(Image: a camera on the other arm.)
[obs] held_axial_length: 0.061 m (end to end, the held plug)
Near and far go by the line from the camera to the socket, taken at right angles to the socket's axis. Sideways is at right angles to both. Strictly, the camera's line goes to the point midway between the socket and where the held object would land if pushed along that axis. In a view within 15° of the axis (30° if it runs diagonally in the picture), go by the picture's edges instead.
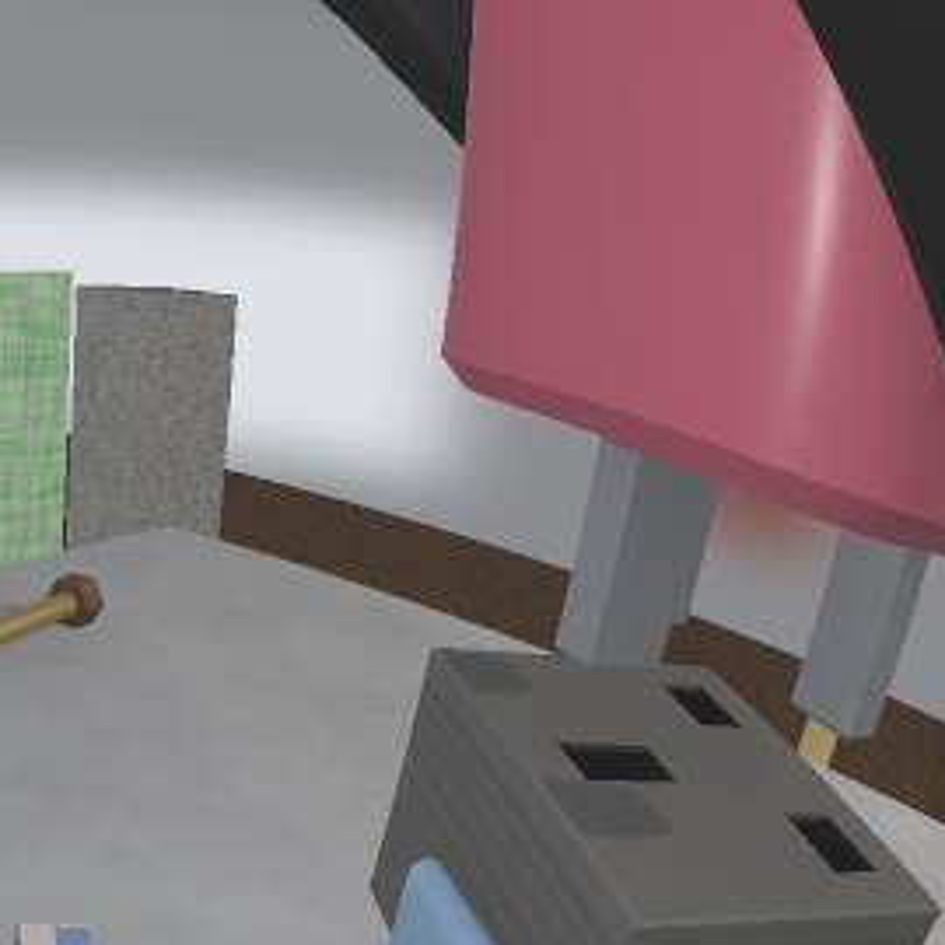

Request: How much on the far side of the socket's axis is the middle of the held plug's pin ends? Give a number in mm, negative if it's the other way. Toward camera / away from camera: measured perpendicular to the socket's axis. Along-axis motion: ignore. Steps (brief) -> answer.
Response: Tip at (666, 662), socket at (685, 764)
Gap along the axis ≈ 9.3 mm
Pushed straight in, it lands at (632, 762)
Its miss has a component of 19.5 px towards the camera
Scale that way ≈ 4.94 px/mm
Offset = 19.5 / 4.94 = 3.9 mm
Answer: -3.9
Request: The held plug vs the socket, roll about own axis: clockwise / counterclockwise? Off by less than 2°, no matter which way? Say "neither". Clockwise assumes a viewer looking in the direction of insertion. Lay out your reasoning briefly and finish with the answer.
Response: Across its tip, its midline runs from (555, 597) to (797, 746)
Matched to the socket, that would run from (581, 600) to (771, 745)
So it's rolled about 13° counterclockwise
Answer: counterclockwise
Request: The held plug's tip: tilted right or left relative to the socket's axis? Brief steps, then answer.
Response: Tip at (666, 662)
50 mm back along its center line: (773, 32)
If it were straight, that would be at (792, 21)
The difference has a component of 20.2 px left
At about 13.8 px/mm, that's 20.2 / 13.8 = 1.5 mm
Its tail end leans asin(1.5 / 50) = 2° that way, so its tip points right
Answer: right
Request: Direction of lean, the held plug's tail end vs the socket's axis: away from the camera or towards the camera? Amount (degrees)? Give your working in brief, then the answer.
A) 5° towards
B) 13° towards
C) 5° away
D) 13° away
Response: If it were straight, the held plug would be seen about 70° from end-on
It's seen about 75° from end-on
Its tail end leans 75 - 70 = 5° away from the camera, so its tip points towards the camera
Answer: C
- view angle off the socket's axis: 66°
